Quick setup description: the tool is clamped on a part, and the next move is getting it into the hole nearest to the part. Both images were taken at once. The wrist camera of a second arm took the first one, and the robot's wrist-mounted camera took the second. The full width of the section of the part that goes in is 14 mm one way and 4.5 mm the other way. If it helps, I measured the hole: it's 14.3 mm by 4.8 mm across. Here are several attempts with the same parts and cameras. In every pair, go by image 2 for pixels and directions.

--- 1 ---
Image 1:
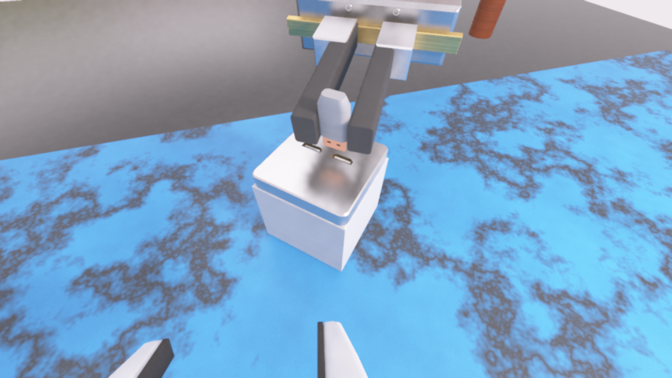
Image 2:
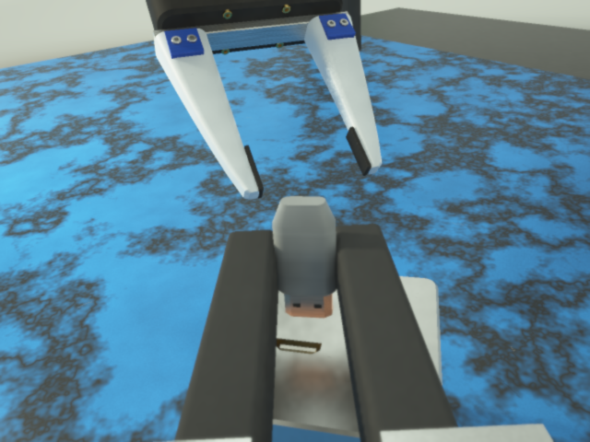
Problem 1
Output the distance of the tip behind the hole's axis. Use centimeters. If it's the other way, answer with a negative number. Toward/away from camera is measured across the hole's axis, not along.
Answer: 0.2
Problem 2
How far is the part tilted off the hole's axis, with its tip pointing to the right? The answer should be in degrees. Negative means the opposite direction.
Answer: -1
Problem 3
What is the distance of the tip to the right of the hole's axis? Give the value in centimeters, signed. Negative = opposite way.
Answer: 0.4
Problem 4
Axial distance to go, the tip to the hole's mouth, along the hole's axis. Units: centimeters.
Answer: 1.1 cm

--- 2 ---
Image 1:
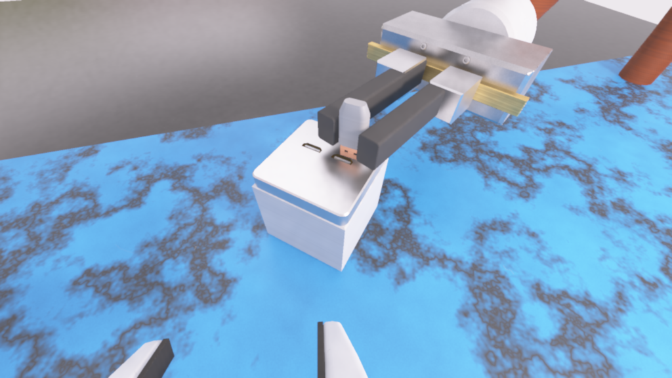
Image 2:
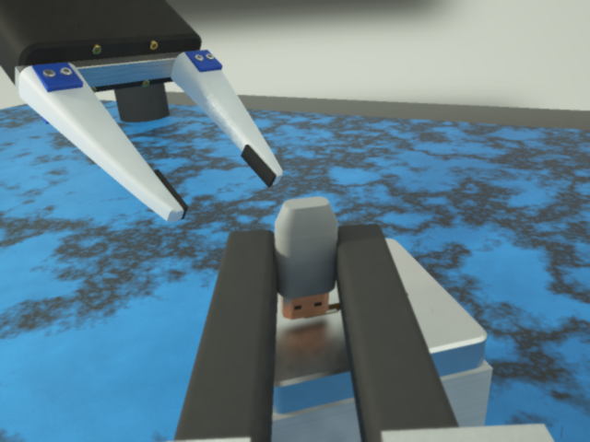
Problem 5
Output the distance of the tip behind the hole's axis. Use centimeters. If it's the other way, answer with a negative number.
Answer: -0.4
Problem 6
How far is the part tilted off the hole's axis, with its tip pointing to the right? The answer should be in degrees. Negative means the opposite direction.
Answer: -3
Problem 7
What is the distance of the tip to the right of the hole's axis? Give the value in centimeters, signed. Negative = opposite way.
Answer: -0.4
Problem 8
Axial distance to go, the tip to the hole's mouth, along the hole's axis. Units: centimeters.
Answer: 0.2 cm
